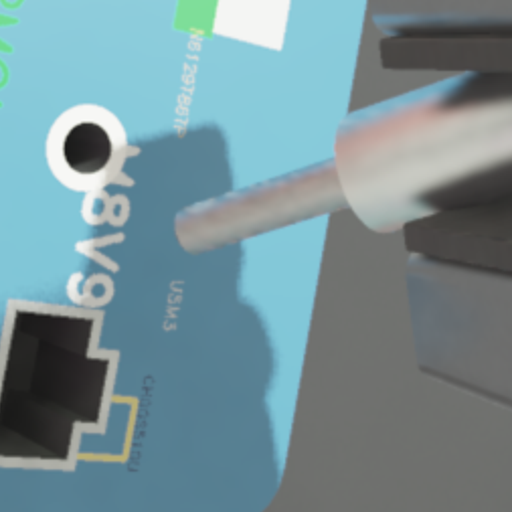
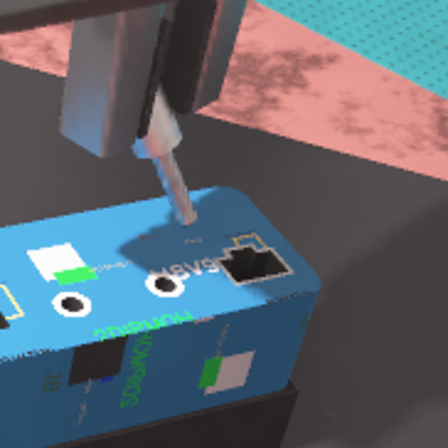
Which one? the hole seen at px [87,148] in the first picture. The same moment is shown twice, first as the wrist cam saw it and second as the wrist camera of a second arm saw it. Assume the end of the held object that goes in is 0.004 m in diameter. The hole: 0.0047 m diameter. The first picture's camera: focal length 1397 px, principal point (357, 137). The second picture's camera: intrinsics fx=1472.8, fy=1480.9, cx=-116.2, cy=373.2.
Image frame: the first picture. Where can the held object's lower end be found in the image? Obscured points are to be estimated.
(185, 232)

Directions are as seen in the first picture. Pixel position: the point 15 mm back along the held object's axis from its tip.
(337, 183)

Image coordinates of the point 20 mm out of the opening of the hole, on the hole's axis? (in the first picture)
(202, 160)

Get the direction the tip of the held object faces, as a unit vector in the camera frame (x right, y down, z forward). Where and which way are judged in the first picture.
[-0.83, 0.28, 0.48]

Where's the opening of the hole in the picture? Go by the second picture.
(164, 285)

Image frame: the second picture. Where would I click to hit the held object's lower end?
(188, 222)

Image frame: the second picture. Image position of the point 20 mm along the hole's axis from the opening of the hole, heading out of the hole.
(185, 202)

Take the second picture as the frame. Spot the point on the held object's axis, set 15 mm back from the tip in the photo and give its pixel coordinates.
(163, 157)

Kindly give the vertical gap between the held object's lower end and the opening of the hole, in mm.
10.7

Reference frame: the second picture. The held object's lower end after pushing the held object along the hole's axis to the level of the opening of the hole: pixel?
(177, 264)

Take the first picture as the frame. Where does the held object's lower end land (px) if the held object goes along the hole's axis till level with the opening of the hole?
(126, 221)

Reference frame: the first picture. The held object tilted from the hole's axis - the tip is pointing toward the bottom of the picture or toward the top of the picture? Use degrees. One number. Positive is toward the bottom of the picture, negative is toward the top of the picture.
22

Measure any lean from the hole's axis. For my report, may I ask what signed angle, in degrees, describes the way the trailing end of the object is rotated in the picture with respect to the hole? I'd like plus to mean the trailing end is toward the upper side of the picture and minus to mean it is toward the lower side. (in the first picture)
+22°

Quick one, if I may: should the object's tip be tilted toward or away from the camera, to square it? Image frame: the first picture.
Away

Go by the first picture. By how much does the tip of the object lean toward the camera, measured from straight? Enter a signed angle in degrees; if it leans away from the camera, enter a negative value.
21°

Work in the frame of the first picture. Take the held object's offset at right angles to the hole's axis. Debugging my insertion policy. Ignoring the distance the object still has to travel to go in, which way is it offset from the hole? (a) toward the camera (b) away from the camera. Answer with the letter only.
b

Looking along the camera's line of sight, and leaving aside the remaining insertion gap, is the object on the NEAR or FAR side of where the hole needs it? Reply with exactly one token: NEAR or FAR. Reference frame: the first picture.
FAR
